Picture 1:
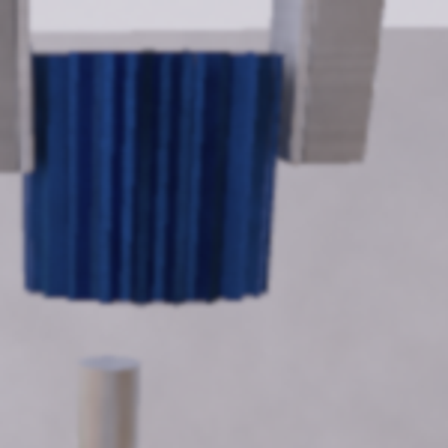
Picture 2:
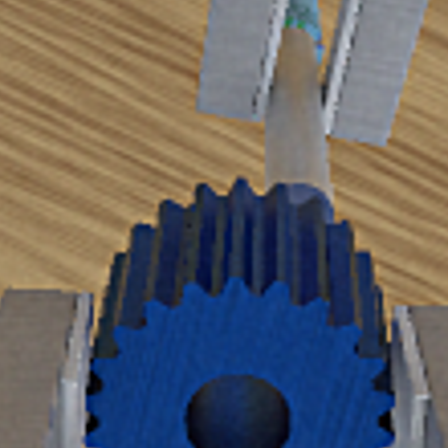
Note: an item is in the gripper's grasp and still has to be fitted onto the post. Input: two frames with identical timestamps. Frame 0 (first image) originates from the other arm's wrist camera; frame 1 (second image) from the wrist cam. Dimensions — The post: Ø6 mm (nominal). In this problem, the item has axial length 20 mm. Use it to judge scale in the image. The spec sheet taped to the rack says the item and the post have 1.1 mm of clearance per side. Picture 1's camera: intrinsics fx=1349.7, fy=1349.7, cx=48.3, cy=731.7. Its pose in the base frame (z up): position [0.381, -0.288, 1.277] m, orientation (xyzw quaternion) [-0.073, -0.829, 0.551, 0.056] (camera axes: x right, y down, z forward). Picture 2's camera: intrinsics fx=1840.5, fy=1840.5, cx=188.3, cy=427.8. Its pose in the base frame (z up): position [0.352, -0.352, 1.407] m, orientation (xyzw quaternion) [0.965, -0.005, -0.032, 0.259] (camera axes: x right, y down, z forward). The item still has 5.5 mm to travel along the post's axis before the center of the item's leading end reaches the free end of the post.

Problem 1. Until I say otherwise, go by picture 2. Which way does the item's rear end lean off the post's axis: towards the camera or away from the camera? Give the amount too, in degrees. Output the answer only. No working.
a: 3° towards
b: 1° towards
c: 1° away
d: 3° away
d
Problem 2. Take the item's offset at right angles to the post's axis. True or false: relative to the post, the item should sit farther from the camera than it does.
False
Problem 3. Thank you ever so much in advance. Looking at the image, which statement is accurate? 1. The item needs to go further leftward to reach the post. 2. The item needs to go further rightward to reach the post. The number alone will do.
2
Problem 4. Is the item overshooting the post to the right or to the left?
left
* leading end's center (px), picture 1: (145, 289)
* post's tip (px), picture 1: (109, 362)
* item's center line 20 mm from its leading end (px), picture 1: (152, 59)
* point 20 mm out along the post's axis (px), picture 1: (115, 131)
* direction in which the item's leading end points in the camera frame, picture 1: [0.00, 0.91, 0.42]
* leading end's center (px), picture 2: (242, 309)
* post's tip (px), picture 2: (299, 216)
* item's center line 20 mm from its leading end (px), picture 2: (238, 419)
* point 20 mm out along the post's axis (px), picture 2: (303, 301)
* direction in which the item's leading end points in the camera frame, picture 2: [0.04, -0.47, 0.88]
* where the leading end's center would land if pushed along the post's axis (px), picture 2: (243, 286)
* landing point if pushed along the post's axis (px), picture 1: (143, 347)
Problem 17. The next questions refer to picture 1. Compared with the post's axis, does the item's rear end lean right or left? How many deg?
0°
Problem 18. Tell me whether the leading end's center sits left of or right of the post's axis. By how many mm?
right, 3.2 mm
